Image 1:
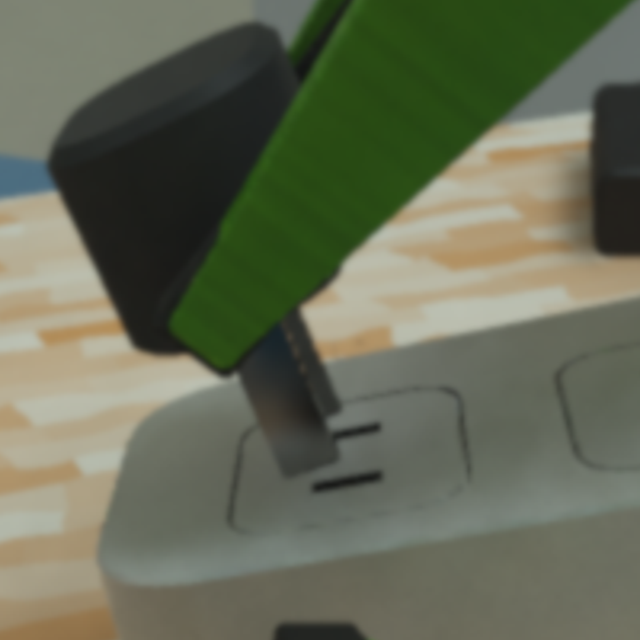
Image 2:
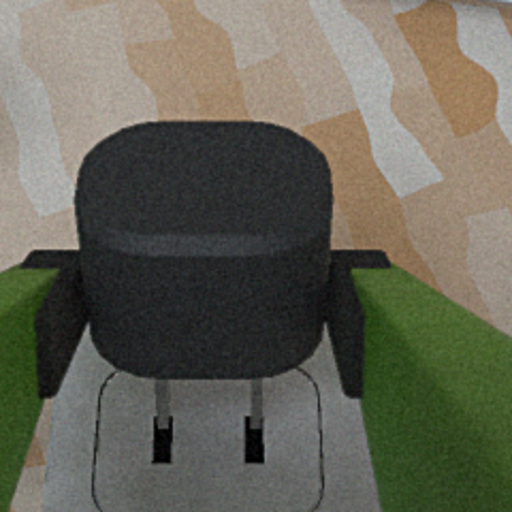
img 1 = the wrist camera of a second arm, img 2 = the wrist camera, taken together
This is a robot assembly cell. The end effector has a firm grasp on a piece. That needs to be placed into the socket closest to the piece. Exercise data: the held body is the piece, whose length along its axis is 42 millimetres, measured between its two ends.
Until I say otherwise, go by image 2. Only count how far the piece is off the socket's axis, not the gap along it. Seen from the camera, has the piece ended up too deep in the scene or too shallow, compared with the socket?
Too deep
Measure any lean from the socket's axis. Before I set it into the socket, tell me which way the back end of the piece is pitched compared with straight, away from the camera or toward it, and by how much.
Away from the camera by 10°
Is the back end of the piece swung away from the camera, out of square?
Yes
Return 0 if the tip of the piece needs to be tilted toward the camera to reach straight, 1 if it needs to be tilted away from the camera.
1
